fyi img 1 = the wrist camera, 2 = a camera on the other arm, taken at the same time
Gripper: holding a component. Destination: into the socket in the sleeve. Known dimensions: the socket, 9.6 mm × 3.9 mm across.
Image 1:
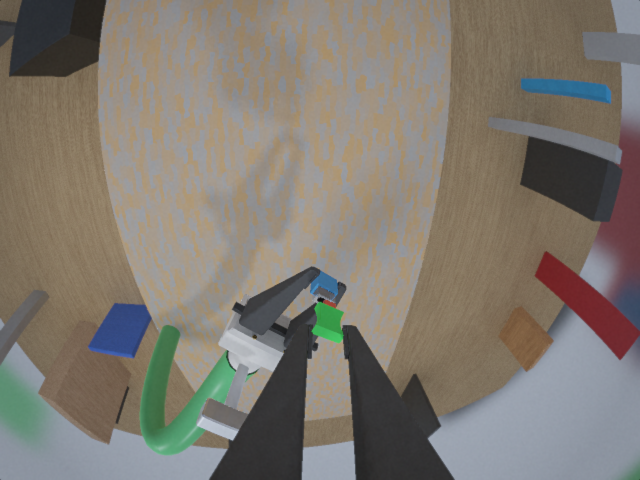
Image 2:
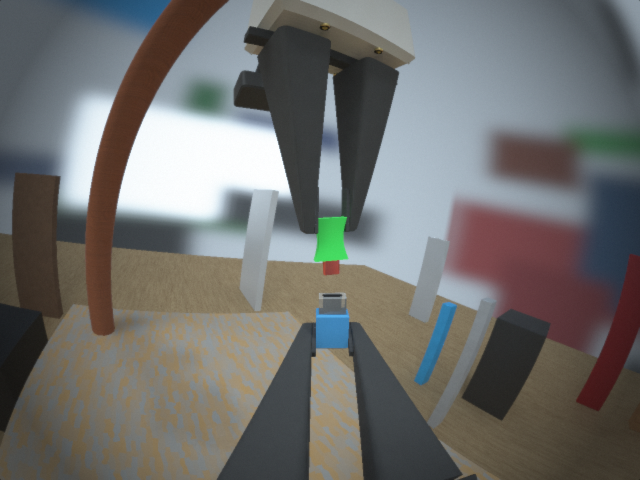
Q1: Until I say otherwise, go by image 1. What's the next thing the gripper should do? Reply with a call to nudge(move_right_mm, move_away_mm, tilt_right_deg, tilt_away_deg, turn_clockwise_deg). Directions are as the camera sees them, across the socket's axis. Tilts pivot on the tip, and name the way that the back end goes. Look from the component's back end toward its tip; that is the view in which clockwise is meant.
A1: nudge(-3.8, 5.9, 3, 2, 8)
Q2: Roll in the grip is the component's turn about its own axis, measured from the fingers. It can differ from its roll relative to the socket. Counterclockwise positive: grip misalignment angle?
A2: -24°
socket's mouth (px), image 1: (323, 301)
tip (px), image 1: (329, 303)
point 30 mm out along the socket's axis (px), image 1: (323, 332)
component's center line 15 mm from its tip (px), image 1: (328, 318)
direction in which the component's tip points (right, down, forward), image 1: [0.06, -0.36, 0.93]
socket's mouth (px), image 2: (332, 295)
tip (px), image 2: (331, 274)
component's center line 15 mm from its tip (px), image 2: (330, 245)
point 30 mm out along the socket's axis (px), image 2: (333, 236)
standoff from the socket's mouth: 9.2 mm
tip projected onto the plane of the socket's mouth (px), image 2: (331, 290)
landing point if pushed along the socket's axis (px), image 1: (329, 294)
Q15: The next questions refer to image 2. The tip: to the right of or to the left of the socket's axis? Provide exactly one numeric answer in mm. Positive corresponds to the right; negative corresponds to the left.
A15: -0.6
